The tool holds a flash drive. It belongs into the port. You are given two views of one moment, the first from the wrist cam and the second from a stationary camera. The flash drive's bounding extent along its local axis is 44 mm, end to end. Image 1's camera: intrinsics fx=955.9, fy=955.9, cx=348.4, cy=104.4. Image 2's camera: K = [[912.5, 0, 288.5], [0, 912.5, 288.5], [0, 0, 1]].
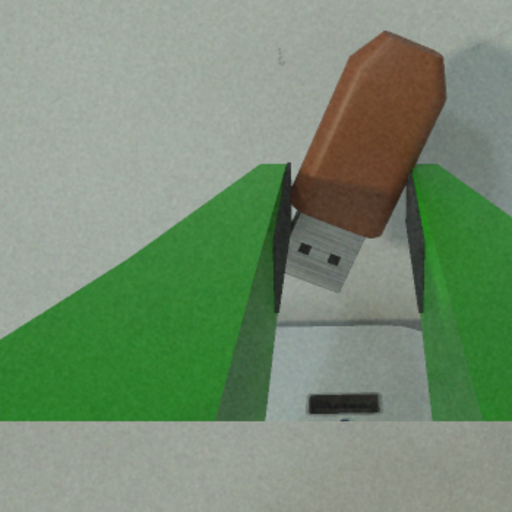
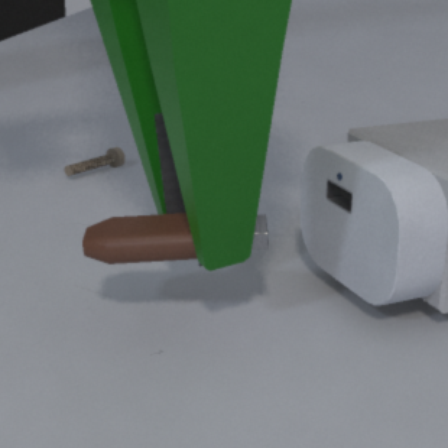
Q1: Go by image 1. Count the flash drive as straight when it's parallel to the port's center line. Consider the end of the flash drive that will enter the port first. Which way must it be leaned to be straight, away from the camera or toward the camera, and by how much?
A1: Away from the camera, 4°

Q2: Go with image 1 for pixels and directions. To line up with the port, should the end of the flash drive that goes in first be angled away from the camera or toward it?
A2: away

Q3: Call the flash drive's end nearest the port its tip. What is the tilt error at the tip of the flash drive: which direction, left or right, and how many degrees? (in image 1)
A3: Left, 24°

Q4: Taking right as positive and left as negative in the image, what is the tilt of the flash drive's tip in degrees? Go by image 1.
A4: -24°

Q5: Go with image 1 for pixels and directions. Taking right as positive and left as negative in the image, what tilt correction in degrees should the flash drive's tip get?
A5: 24°

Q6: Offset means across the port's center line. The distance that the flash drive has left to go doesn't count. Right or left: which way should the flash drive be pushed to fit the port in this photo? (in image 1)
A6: It should be pushed to the right.

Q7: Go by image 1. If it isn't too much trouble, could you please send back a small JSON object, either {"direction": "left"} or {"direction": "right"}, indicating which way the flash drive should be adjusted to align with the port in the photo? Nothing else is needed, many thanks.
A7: {"direction": "right"}

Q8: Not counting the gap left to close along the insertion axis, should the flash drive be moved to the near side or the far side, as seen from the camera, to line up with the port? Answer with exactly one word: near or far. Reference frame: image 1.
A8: near
